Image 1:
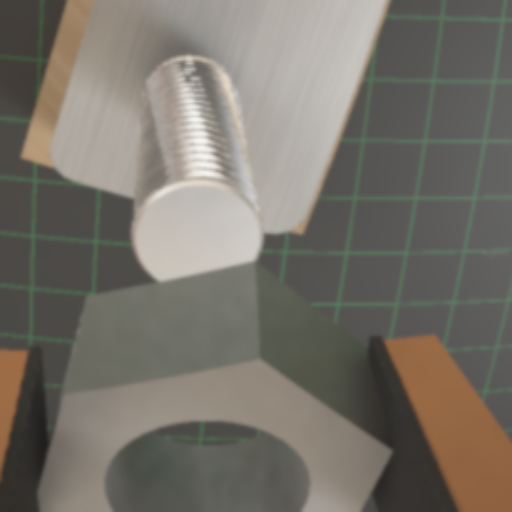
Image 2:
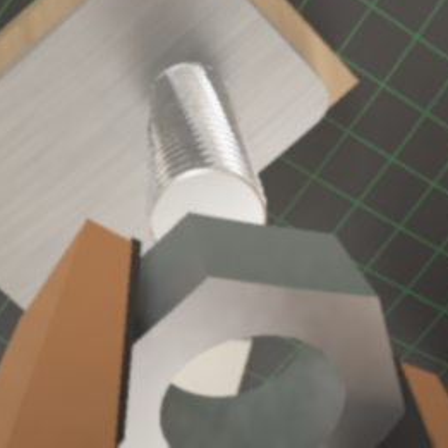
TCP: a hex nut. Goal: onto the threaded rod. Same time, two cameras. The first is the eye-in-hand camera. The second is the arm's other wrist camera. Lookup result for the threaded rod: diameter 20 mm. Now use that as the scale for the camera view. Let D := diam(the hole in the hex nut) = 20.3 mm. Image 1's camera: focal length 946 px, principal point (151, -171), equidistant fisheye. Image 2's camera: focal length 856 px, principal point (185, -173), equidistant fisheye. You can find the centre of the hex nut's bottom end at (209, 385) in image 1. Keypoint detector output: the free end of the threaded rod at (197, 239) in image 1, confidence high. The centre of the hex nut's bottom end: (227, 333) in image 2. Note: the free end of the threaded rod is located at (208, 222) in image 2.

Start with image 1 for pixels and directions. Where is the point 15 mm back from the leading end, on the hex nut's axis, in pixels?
(207, 476)
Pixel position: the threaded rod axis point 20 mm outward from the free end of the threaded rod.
(202, 311)
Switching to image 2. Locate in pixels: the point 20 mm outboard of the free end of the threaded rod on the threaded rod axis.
(217, 283)
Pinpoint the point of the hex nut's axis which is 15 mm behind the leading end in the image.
(250, 400)
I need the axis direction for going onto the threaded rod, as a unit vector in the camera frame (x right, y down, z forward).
[-0.04, -0.01, 1.00]
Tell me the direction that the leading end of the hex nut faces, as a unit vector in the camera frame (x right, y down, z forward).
[-0.12, 0.03, 0.99]
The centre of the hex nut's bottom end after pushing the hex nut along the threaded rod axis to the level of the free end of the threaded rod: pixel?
(208, 216)
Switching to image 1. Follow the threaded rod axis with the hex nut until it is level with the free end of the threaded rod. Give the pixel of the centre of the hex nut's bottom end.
(201, 245)
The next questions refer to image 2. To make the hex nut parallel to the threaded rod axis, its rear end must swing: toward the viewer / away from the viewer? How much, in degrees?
Away, 1 deg
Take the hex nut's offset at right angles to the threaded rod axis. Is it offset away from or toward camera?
Toward
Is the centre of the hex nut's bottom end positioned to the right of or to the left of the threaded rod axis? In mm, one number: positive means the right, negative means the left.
0.3
